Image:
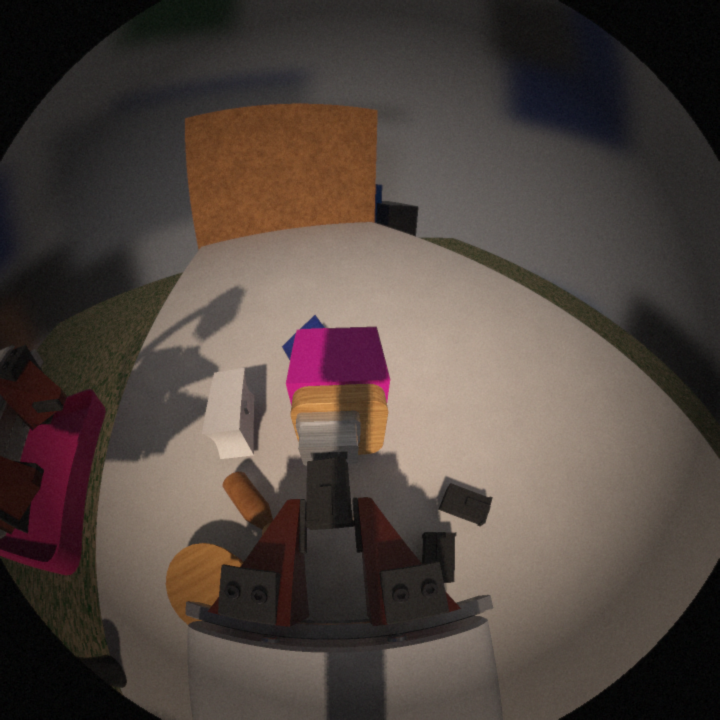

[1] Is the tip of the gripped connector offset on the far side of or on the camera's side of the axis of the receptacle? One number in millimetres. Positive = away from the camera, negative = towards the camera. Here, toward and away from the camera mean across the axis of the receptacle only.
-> -6.6

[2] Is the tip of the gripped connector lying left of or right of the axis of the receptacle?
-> Left

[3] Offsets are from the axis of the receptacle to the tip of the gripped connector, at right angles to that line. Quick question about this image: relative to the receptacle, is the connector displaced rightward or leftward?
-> It's displaced leftward.

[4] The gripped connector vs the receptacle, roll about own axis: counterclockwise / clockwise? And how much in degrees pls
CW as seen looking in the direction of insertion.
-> Counterclockwise, 12 deg

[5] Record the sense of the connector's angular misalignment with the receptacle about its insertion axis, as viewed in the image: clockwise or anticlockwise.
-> anticlockwise

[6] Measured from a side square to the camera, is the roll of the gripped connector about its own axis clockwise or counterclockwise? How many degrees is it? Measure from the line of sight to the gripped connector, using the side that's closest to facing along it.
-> Counterclockwise, 16 deg

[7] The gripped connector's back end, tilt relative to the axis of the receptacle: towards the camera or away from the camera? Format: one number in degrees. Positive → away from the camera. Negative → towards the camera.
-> +2

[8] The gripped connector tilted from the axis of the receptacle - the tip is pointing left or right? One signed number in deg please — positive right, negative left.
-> -1

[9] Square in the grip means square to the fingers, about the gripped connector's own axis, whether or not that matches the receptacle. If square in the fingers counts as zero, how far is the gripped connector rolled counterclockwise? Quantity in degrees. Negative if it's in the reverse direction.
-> +12
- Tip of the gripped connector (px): (327, 462)
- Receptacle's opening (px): (329, 456)
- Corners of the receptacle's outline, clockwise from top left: (310, 452), (347, 451), (347, 459), (312, 460)
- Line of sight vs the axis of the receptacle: 60 deg
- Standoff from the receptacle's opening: 6.6 mm
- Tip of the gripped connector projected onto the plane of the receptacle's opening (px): (327, 448)
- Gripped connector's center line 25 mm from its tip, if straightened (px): (328, 519)
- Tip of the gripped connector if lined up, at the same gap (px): (329, 469)
